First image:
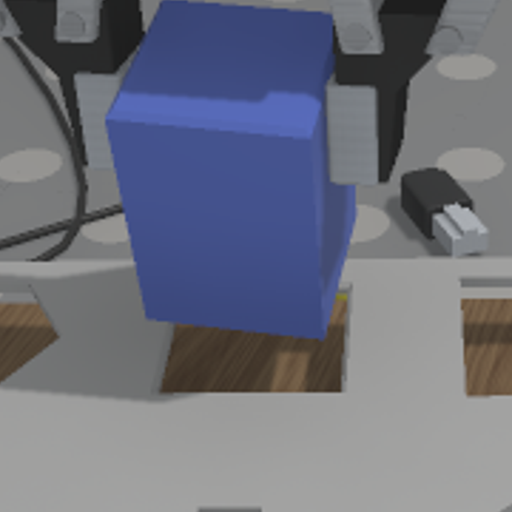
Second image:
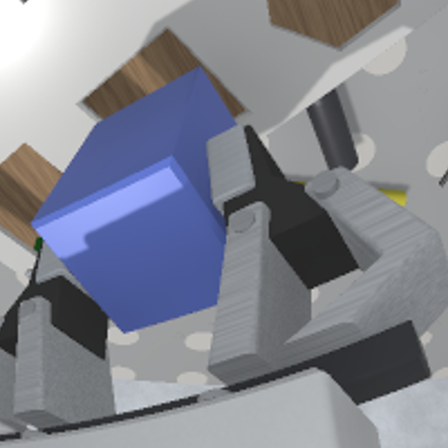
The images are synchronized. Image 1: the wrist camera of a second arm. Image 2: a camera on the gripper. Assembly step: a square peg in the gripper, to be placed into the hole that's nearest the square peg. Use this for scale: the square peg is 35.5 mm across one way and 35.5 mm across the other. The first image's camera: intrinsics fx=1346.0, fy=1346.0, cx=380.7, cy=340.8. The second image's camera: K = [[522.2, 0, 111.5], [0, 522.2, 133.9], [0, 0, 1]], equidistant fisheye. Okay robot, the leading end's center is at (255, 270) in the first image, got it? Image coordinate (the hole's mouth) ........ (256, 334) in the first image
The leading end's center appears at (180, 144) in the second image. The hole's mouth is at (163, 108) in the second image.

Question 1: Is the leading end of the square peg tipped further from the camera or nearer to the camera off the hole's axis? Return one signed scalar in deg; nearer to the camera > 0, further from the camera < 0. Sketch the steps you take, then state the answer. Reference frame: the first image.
If it were straight, the square peg would be seen about 57° from end-on
It's seen about 46° from end-on
Its back end leans 57 - 46 = 11° nearer to the camera, so its leading end points further from the camera
=> -11
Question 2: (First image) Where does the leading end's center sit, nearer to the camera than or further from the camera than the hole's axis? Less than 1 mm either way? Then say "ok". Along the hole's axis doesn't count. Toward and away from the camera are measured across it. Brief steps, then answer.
The first image: leading end at (255, 270), hole at (256, 334)
The second image: leading end at (180, 144), hole at (163, 108)
Let g be the gap along the axis, d the offset away from the first image's camera, and s the offset to the right in the first image
s ≈ 1.0 mm
In the first image it looks 13.1 mm out along the axis: 0.81 g + 0.59 d = 13.1
In the second image it looks 5.3 mm across the axis (right is positive): 0.8 d - 0.6 s = 5.3
Solving: g = 10.8 mm, d = 7.4 mm
=> Further
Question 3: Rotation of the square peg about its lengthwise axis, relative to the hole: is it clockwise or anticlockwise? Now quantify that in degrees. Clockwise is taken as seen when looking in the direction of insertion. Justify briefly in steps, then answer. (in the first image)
Across its leading end, its midline runs from (177, 261) to (335, 278)
Matched to the hole, that would run from (174, 270) to (336, 270)
So it's rolled about 9° clockwise
=> Clockwise, 9°
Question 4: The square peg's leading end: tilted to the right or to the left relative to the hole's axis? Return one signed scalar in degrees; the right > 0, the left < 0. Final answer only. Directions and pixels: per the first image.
1
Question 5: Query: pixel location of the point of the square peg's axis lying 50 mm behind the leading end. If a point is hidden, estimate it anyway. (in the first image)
(232, 69)
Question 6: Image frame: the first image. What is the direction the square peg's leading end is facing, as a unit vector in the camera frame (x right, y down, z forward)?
[0.01, 0.67, 0.74]
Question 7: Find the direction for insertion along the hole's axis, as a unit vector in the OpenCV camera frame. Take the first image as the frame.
[0.02, 0.80, 0.60]
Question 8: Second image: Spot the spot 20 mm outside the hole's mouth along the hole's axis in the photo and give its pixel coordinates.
(161, 147)
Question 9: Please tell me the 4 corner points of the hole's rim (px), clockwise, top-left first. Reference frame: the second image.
(79, 104), (167, 29), (248, 113), (160, 174)
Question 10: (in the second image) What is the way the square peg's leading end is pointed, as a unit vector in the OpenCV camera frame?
[0.25, -0.44, 0.86]
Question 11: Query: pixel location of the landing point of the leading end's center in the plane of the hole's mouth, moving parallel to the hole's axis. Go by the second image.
(180, 124)
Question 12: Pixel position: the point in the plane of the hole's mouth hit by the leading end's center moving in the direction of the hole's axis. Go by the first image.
(259, 313)
